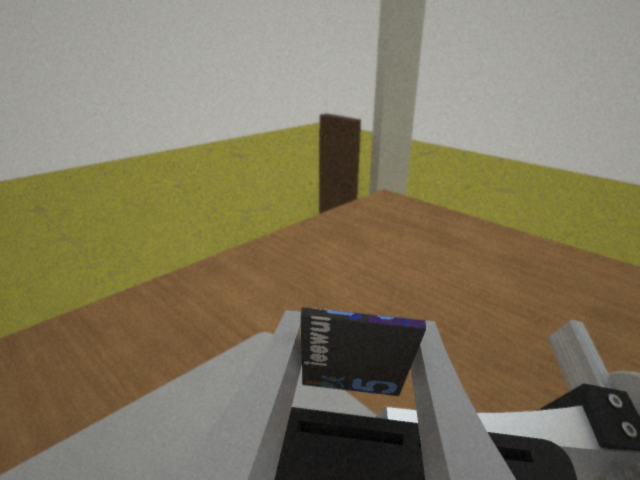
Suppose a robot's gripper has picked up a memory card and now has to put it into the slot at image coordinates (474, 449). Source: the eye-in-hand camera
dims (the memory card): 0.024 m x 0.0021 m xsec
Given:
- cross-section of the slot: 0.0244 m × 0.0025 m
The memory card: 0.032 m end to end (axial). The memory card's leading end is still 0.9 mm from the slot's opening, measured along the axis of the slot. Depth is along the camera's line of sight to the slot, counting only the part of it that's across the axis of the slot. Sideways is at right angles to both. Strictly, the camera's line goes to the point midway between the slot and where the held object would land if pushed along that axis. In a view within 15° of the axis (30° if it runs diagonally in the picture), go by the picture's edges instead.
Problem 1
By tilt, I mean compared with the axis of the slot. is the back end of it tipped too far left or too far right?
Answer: right
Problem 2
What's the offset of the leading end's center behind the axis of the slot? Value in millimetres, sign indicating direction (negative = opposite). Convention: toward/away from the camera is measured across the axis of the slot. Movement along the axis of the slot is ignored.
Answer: 3
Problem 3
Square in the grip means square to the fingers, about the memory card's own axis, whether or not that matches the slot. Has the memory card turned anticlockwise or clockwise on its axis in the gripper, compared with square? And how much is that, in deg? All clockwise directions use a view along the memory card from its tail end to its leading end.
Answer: 0°
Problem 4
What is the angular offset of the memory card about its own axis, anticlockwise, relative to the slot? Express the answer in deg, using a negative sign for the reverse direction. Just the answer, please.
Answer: 2
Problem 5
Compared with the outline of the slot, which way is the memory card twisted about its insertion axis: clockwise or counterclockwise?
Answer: It's twisted counterclockwise.
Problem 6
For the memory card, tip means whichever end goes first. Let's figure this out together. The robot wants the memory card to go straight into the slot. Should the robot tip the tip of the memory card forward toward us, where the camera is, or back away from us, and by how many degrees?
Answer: Forward toward us, 3 degrees.
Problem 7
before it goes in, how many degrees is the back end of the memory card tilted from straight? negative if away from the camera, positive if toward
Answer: +3°
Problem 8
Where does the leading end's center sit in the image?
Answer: [350, 386]
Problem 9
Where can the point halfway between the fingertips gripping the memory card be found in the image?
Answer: [357, 336]
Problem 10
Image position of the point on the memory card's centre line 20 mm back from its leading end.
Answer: [357, 348]
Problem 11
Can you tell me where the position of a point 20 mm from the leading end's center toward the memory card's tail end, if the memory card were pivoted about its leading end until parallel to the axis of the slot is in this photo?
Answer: [352, 341]
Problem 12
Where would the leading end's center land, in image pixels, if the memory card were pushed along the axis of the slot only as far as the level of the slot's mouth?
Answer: [350, 388]
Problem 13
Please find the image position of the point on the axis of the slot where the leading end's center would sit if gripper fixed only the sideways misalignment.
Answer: [475, 447]
